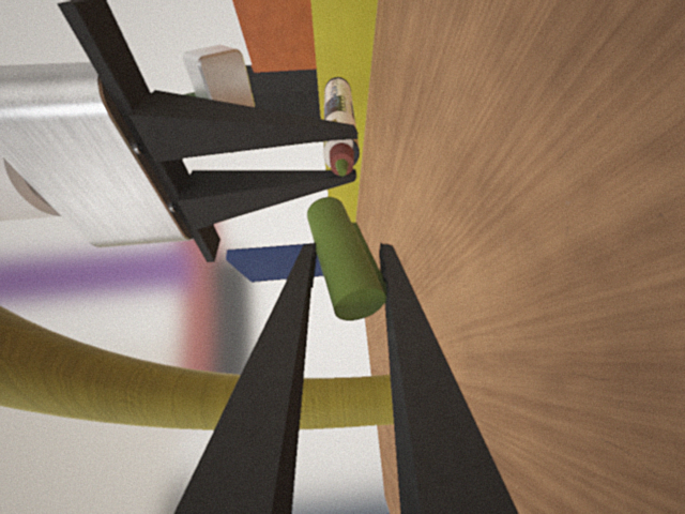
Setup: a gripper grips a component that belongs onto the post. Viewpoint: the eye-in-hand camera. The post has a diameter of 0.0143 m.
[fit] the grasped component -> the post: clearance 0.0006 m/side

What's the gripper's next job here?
Tilt the component's back end 13° left and 2° to the far side, pivoting on its leading end. Move the component 8.7 mm right and 6.4 mm to the near side. Then push it straight on.
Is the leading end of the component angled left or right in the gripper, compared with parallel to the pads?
left
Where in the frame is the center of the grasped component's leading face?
[325, 213]
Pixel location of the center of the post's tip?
[342, 172]
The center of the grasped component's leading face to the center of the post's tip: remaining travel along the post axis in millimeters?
25.3 mm
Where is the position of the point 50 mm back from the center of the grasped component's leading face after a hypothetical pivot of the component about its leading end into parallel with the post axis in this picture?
[324, 302]
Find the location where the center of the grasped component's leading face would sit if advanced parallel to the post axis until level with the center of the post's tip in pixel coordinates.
[326, 183]
